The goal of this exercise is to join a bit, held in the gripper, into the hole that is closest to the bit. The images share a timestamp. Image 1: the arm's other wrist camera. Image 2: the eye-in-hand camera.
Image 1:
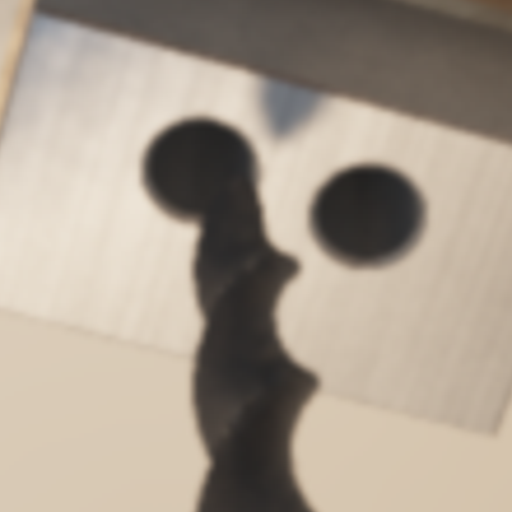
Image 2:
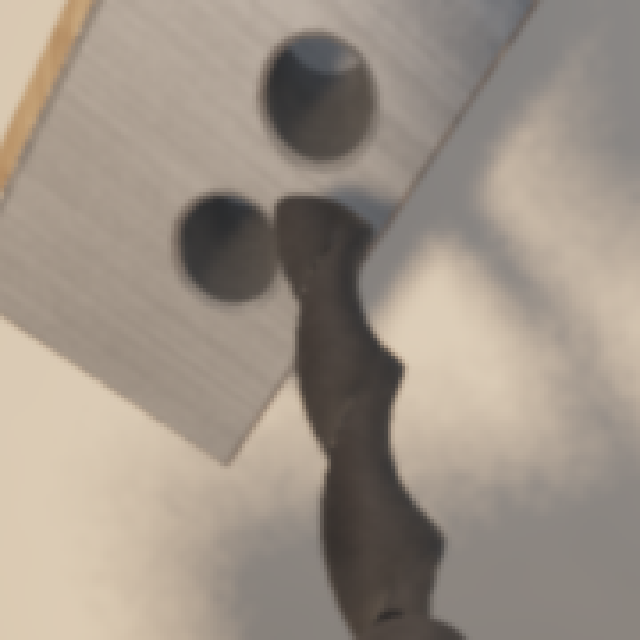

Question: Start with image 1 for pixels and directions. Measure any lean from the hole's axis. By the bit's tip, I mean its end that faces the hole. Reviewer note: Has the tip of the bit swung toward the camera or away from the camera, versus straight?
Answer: The tip has swung 8° away from the camera.
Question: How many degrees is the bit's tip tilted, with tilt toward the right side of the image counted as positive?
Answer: -2°
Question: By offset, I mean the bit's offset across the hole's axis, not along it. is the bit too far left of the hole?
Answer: no
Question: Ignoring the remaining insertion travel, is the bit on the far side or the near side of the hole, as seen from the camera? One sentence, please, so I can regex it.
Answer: It is on the near side.
